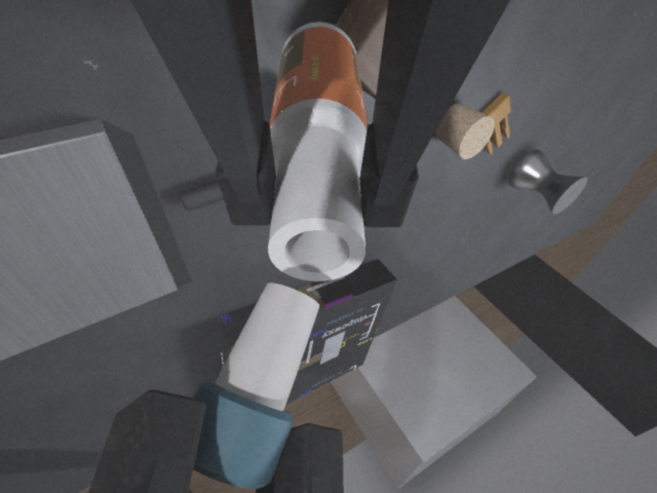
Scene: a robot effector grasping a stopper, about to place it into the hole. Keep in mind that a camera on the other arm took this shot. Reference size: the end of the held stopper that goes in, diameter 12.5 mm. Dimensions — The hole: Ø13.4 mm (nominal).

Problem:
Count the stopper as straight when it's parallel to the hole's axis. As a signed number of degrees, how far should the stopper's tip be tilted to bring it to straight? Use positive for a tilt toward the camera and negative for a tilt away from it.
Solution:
-19°
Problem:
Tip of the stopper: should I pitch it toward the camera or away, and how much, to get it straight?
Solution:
Away, 19°
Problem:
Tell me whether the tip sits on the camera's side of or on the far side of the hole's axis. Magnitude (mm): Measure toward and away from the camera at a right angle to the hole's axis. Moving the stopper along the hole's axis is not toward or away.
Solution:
2.3 mm to the far side
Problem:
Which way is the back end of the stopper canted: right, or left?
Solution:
It's canted left.
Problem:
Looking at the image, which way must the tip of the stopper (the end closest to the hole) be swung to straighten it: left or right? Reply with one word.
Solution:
left
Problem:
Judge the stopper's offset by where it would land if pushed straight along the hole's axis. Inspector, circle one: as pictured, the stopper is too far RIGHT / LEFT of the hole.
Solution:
Left
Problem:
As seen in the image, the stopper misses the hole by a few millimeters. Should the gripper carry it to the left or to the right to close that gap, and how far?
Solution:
To the right, 4.4 mm
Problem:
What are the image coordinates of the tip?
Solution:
(293, 296)
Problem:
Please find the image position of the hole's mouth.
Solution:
(317, 252)
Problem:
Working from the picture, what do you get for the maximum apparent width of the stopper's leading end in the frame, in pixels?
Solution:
57
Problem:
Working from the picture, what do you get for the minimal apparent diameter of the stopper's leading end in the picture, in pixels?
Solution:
12
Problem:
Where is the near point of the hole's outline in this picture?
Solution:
(318, 230)
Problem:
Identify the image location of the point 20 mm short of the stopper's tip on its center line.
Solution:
(248, 400)
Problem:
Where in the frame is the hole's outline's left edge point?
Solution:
(284, 251)
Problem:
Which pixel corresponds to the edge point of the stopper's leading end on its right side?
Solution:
(319, 306)
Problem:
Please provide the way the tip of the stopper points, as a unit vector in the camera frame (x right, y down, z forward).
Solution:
[0.36, -0.87, 0.34]
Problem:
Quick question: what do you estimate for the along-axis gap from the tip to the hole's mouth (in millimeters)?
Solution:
9.1
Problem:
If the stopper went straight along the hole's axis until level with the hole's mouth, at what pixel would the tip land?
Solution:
(295, 259)
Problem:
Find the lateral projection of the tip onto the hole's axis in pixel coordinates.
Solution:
(316, 289)
